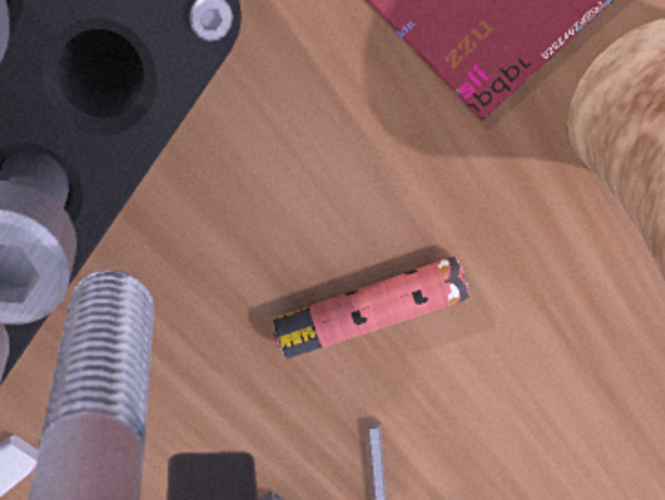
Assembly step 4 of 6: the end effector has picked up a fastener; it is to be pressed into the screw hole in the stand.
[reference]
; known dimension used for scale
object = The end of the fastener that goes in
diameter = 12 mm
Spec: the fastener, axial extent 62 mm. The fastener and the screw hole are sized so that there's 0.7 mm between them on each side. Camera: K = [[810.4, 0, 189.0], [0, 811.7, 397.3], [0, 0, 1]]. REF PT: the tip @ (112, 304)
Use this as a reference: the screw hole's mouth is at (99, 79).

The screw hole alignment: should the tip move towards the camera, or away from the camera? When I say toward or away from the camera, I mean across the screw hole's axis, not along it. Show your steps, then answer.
Tip at (112, 304), screw hole at (99, 79)
Gap along the axis ≈ 28.3 mm
Pushed straight in, it lands at (124, 213)
Its miss has a component of 125.1 px away from the camera
Scale that way ≈ 5.98 px/mm
Offset = 125.1 / 5.98 = 20.9 mm
Answer: Towards
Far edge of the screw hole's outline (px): (92, 121)
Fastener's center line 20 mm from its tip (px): (100, 392)
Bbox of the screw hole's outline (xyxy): [56, 32, 143, 122]
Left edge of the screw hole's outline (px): (56, 68)
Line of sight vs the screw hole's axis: 19°
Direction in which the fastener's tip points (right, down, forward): [0.00, -0.63, 0.78]
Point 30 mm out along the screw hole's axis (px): (78, 158)
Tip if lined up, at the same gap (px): (80, 153)
